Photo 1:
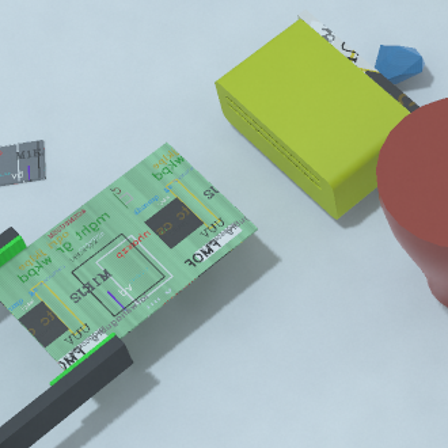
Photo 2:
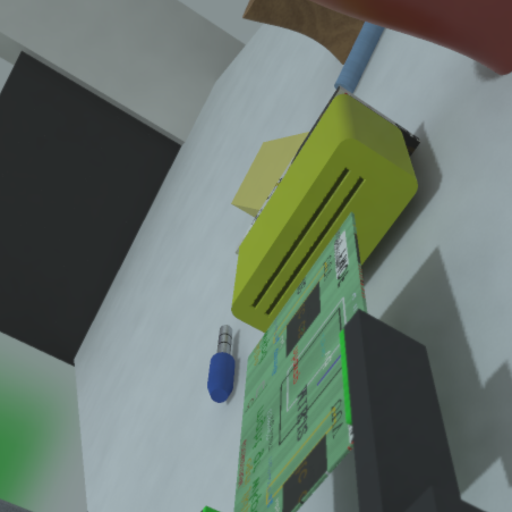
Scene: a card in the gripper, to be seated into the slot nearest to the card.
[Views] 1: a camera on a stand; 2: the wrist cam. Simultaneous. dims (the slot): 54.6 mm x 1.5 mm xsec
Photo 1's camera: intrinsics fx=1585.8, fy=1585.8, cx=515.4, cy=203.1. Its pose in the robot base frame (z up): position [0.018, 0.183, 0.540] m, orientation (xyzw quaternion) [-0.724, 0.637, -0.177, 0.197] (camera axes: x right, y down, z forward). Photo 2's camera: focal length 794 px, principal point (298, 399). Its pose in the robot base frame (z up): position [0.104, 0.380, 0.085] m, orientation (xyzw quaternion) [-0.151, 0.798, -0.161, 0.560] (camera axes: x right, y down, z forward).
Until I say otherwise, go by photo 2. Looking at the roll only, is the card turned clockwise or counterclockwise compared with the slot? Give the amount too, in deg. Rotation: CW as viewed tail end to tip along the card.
0°

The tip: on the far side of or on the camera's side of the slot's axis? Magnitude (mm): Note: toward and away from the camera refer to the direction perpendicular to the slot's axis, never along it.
0 mm
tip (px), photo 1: (212, 184)
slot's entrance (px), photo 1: (271, 138)
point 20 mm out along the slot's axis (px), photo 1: (231, 169)
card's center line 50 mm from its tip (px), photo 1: (106, 266)
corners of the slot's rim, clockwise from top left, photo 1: (227, 97), (317, 178), (317, 180), (228, 99)
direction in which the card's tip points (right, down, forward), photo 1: [0.71, -0.61, 0.37]
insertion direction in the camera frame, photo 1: [0.71, -0.61, 0.37]
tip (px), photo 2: (297, 289)
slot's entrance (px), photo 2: (297, 242)
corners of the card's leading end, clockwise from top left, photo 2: (348, 215), (351, 217), (252, 355), (250, 353)
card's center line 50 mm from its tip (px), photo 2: (297, 396)
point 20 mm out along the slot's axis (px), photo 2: (297, 272)
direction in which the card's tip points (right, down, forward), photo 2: [0.00, -0.60, 0.80]
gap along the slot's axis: 30 mm
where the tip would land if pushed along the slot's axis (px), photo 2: (297, 242)
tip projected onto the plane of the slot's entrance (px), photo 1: (271, 138)
